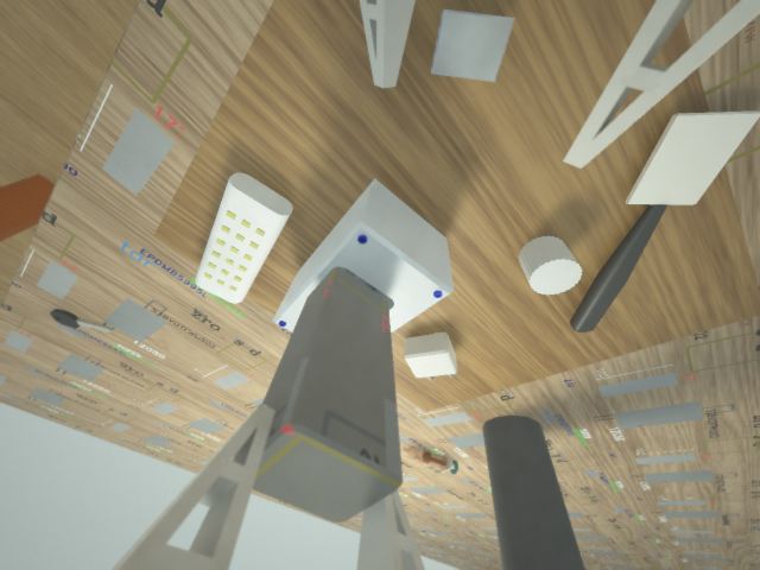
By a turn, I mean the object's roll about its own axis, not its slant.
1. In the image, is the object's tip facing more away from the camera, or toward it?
Away
